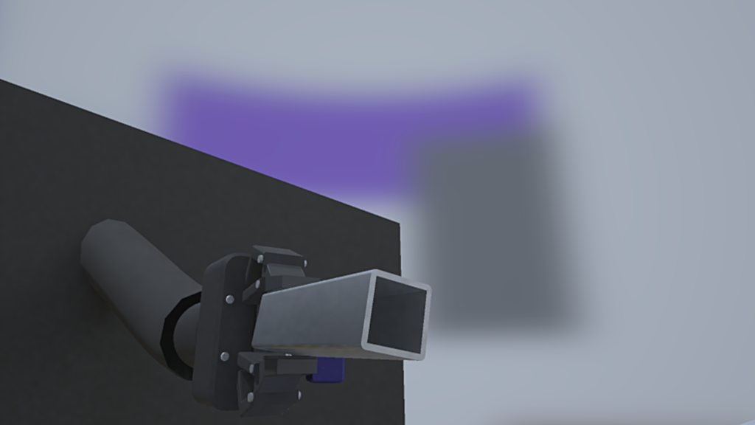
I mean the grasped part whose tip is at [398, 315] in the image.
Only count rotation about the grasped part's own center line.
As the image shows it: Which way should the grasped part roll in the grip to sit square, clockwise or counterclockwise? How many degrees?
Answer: 8.8 deg counterclockwise

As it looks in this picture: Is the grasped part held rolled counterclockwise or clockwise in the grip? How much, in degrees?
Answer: 8.8 deg clockwise
